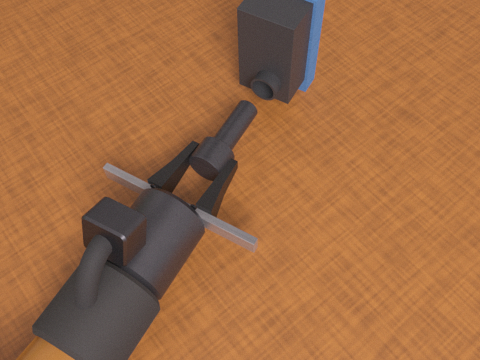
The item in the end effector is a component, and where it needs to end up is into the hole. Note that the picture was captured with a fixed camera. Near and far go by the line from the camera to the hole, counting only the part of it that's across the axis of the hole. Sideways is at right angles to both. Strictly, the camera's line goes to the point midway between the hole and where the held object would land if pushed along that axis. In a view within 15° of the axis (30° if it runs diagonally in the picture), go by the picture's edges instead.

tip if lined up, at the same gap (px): (249, 108)
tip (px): (248, 107)
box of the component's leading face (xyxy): [240, 100, 256, 114]
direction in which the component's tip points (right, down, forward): [0.49, -0.75, 0.45]
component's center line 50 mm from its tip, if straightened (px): (217, 150)
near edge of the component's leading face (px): (251, 102)
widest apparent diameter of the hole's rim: 24 px
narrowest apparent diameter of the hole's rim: 14 px
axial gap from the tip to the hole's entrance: 23.2 mm
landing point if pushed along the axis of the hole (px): (261, 88)
